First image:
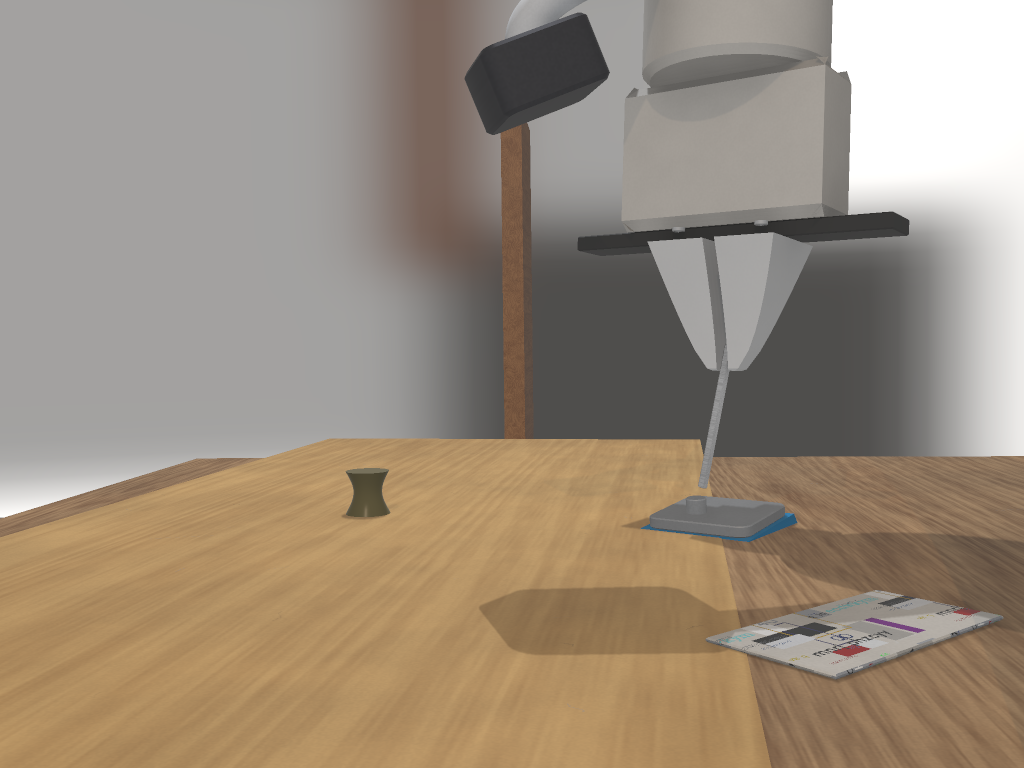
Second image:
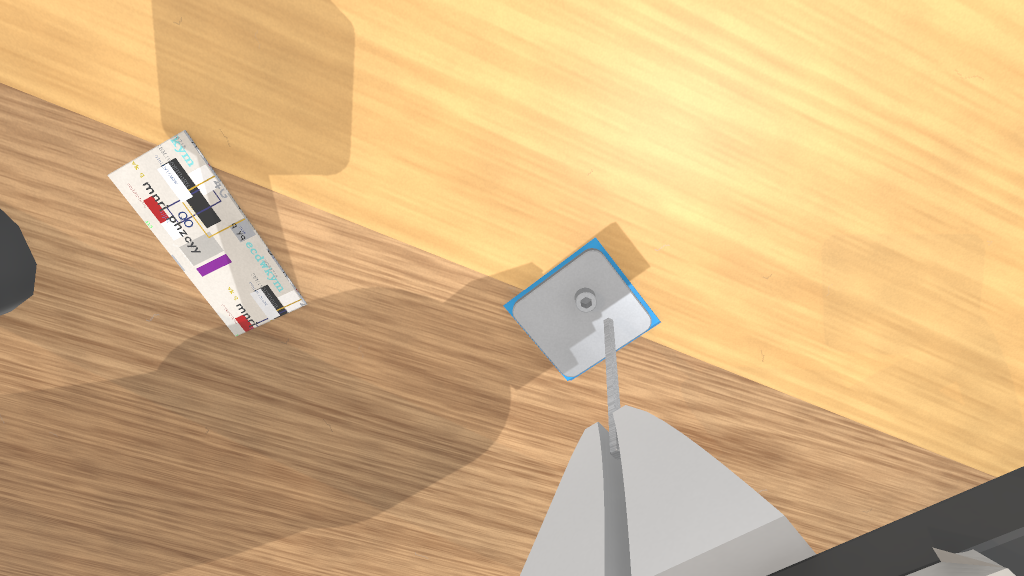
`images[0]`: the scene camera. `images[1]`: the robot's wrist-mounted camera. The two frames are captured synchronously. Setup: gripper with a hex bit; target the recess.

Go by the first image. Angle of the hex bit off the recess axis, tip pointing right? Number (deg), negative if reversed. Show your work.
Tip at [702, 487]
50 mm back along its center line: [726, 362]
If it were straight, that would be at [696, 360]
The difference has a component of 29.6 px right
At about 2.63 px/mm, that's 29.6 / 2.63 = 11.3 mm
Its back end leans asin(11.3 / 50) = 13° that way, so its tip points left
Answer: -13

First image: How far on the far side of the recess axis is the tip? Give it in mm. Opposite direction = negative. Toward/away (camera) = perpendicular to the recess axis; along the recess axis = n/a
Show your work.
The first image: tip at [702, 487], recess at [695, 497]
The second image: tip at [608, 321], recess at [586, 302]
Let g be the gap along the axis, d the offset away from the first image's camera, and s the offset to the right in the first image
s ≈ 2.6 mm
In the first image it looks 4.0 mm out along the axis: 0.97 g + 0.23 d = 4.0
In the second image it looks 6.2 mm across the axis (right is positive): 0.78 d - 0.63 s = 6.2
Solving: g = 1.7 mm, d = 10.0 mm
Answer: +10.0
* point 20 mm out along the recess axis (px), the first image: [693, 446]
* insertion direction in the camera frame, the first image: [0.07, 0.99, 0.12]
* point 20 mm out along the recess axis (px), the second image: [591, 324]
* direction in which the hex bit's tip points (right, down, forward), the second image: [0.16, -0.51, 0.85]
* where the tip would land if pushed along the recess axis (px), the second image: [607, 320]
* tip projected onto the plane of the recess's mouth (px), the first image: [702, 491]
